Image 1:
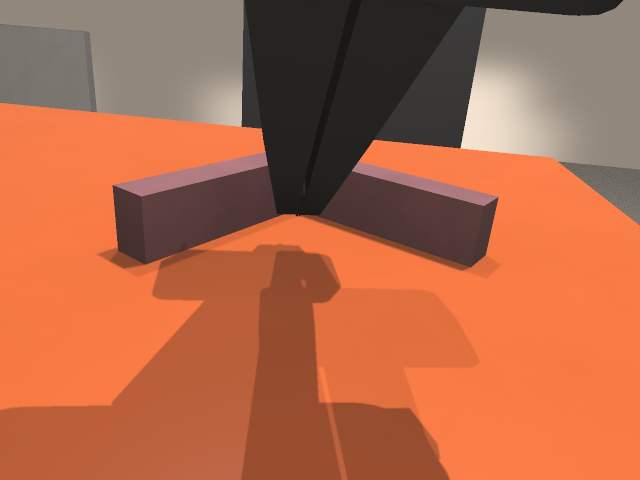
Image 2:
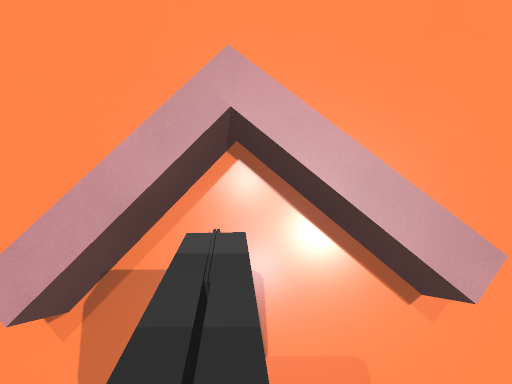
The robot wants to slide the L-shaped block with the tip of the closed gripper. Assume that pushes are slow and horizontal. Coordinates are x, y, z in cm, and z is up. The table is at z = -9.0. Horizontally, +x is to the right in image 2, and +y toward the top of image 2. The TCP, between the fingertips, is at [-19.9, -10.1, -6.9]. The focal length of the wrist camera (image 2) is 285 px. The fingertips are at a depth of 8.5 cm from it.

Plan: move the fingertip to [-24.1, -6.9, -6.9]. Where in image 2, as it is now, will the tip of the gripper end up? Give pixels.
[94, 147]

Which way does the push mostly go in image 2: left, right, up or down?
left

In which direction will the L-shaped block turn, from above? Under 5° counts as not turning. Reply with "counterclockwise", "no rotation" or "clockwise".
clockwise

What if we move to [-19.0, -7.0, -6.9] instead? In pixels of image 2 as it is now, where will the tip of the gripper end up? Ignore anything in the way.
[250, 151]

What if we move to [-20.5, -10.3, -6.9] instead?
[196, 255]

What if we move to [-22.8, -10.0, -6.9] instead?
[122, 242]

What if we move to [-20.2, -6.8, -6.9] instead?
[212, 144]

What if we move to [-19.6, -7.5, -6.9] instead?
[230, 165]
